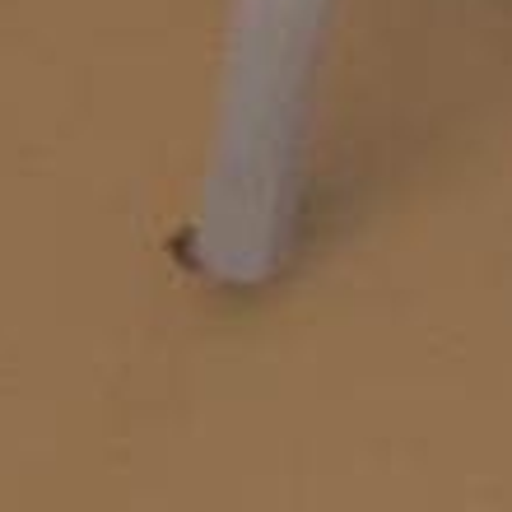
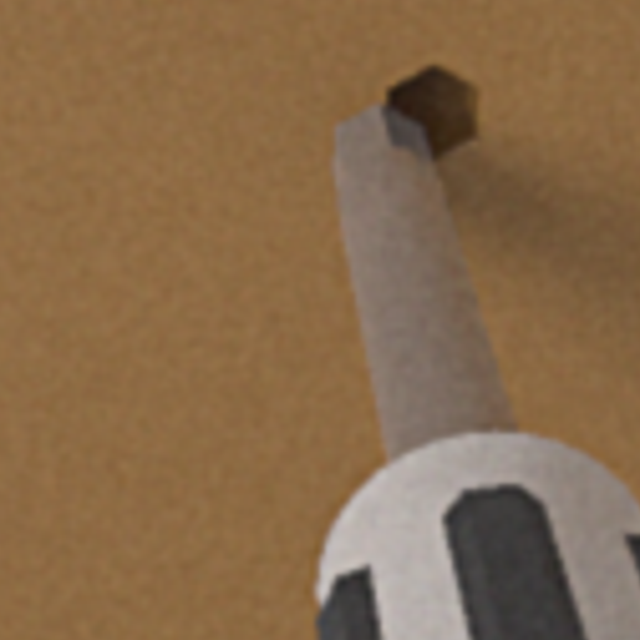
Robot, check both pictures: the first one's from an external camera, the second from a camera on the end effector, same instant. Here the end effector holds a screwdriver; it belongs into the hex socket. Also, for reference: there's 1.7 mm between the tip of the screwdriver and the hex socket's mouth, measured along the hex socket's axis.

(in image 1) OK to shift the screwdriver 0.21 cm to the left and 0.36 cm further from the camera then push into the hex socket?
Yes. It's already straight, so go ahead.
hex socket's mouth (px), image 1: x=211, y=247
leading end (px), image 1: x=239, y=262
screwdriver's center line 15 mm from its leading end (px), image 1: x=268, y=83
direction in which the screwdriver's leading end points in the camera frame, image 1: [-0.02, 0.75, 0.66]
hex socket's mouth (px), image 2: x=433, y=114
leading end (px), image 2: x=377, y=148
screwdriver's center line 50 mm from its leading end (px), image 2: x=456, y=460
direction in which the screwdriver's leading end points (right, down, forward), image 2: [-0.01, -0.36, 0.93]
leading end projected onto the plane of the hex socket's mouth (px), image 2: x=375, y=141
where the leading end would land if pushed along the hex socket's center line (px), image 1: x=236, y=281
